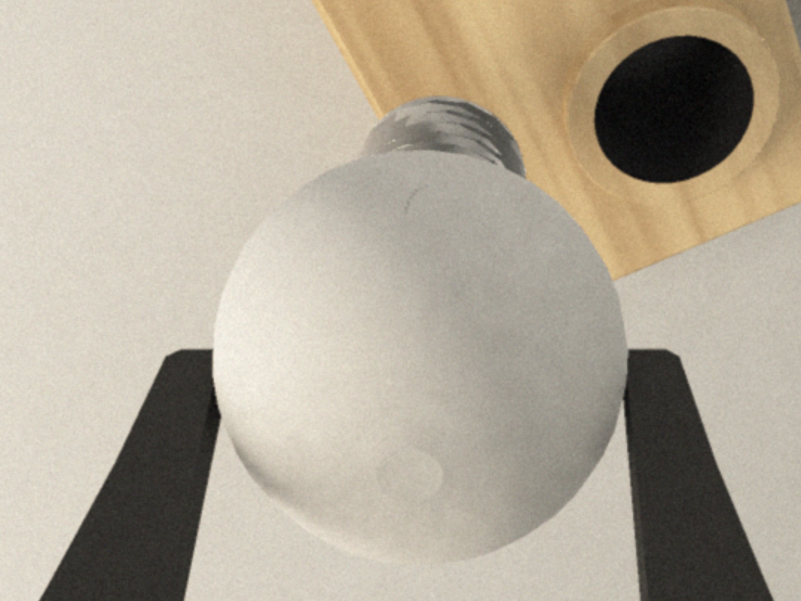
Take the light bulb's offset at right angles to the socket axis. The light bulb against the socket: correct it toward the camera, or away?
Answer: away

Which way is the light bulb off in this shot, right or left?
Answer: It's off to the left.

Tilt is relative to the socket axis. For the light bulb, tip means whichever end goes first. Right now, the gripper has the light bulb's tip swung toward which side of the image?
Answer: Right

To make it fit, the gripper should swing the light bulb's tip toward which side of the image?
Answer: Left

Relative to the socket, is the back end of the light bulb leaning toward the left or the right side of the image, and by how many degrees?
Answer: Toward the left side, 3.9 degrees

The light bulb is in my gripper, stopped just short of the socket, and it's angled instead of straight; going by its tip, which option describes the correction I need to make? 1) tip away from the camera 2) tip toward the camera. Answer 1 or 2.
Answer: 2
